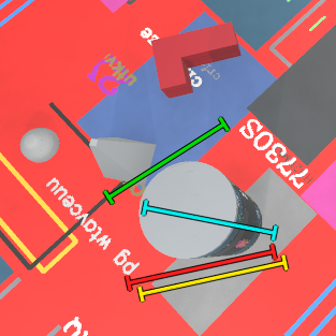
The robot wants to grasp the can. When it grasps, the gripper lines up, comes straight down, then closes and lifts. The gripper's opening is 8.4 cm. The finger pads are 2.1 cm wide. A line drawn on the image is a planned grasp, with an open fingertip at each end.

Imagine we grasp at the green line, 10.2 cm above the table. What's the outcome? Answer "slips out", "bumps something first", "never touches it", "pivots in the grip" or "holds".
never touches it
